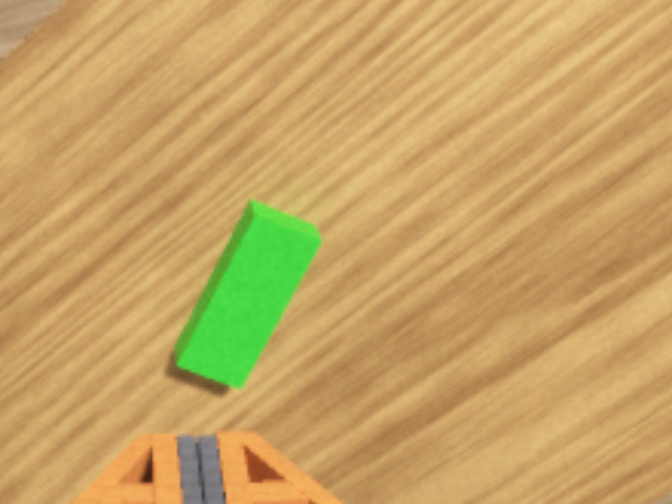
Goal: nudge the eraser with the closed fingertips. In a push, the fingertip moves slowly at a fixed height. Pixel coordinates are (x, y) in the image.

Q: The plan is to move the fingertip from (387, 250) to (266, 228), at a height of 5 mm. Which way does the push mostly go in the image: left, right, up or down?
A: left

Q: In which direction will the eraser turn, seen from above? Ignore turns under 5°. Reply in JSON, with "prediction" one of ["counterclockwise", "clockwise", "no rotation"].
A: {"prediction": "counterclockwise"}
